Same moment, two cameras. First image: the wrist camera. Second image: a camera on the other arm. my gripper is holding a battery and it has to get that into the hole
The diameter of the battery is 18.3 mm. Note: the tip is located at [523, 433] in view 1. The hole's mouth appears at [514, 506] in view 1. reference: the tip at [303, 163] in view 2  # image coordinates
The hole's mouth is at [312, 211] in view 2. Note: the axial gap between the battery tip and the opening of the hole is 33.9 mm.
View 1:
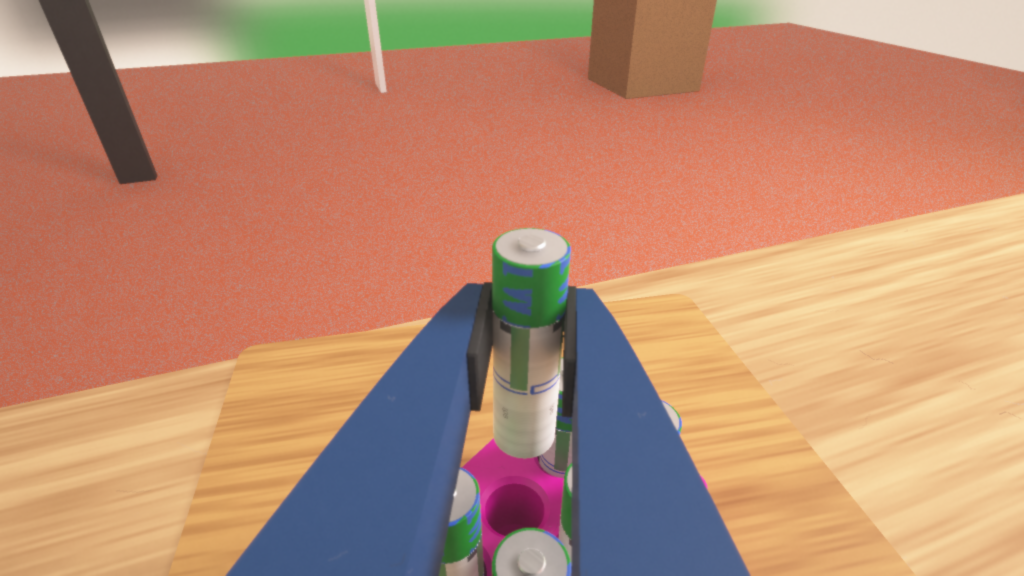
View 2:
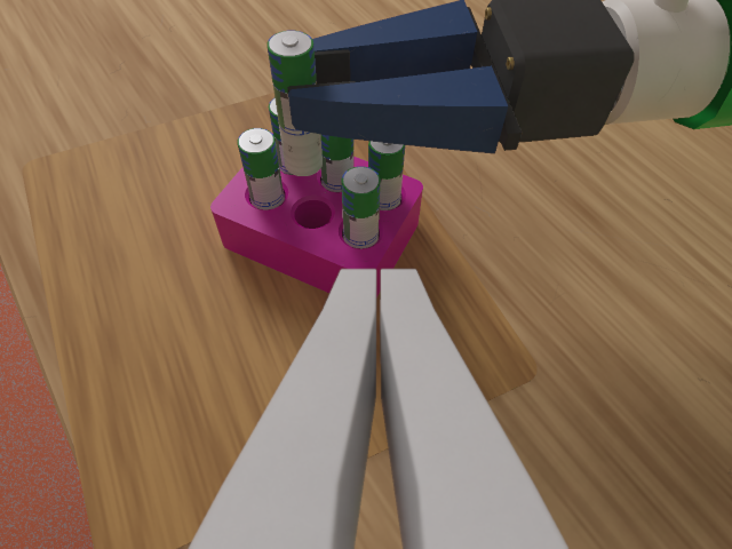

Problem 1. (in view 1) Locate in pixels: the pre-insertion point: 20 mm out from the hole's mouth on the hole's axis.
[514, 467]
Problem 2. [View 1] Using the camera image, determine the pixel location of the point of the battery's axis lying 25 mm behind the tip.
[526, 372]
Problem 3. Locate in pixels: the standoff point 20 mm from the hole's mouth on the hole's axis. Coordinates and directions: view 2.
[310, 186]
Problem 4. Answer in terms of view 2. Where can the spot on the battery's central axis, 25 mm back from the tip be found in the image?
[299, 122]
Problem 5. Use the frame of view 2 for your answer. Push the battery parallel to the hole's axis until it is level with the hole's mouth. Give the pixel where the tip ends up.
[309, 208]
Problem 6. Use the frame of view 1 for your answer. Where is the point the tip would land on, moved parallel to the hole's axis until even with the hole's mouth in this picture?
[522, 501]
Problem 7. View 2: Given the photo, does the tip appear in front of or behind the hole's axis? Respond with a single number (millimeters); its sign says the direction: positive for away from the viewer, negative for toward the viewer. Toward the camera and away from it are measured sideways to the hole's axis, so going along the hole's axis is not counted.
2.5
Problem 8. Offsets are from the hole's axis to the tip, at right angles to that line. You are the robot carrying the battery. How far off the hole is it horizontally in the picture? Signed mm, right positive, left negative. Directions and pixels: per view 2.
-1.8 mm
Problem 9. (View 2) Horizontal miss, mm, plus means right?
-1.8 mm
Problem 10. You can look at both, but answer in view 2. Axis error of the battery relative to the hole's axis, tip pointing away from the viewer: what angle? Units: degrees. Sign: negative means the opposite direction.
-1
